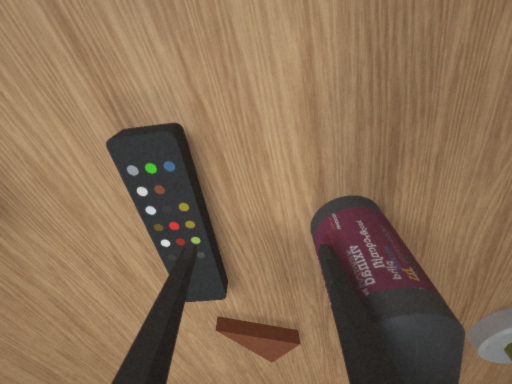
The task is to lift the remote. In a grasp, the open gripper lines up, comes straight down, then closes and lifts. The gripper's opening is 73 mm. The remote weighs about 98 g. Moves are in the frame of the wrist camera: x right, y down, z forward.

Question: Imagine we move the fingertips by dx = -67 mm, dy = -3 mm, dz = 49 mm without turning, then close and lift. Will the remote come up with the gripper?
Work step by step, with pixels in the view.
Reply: Open fingertips: (128, 231) and (219, 231)
Their height above the table: 7 mm
Way in: clear.
The fingers overlap it by 10 mm from their tips.
Width at the pads: 43 mm
Once gripped, the pads press on it about 5° from head-on.
Weight: about 98 g
Center of mass: (182, 230), 3 mm horizontally from the middle of where it's gripped
The pads can hold that.
Answer: Yes

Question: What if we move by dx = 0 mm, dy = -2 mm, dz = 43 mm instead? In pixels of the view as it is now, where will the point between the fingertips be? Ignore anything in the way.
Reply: (257, 232)

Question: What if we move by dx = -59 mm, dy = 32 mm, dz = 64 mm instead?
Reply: (189, 268)

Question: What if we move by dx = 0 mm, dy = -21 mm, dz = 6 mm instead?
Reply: (257, 211)
